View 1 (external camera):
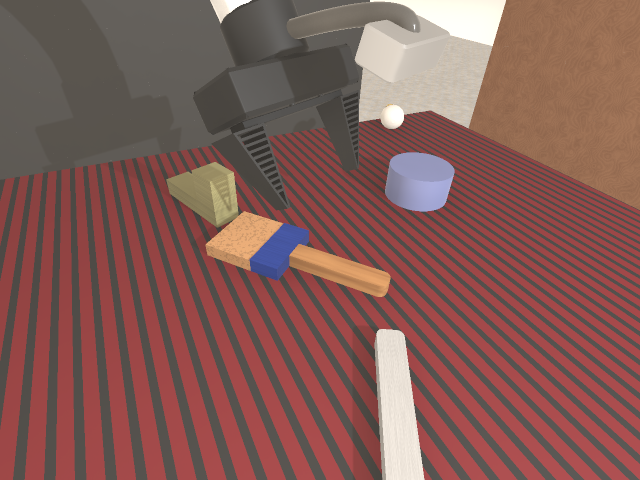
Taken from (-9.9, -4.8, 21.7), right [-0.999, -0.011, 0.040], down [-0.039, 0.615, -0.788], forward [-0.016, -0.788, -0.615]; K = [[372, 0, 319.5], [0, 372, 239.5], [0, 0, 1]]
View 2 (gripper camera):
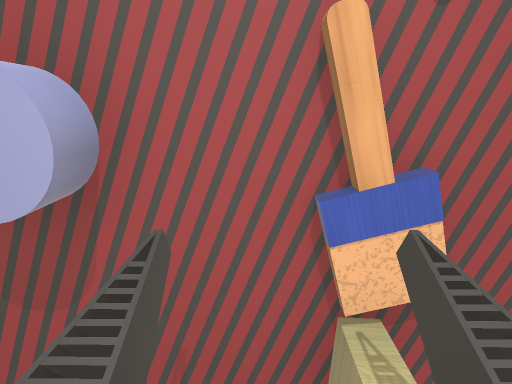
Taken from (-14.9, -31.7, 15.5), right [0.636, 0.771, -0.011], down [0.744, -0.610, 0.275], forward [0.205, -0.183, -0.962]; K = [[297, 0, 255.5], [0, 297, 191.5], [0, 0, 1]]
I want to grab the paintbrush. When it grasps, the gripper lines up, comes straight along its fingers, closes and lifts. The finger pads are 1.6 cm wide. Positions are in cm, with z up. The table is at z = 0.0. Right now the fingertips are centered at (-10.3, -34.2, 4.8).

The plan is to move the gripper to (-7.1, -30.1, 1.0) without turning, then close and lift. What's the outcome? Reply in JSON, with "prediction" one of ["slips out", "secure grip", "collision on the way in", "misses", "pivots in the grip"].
{"prediction": "secure grip"}
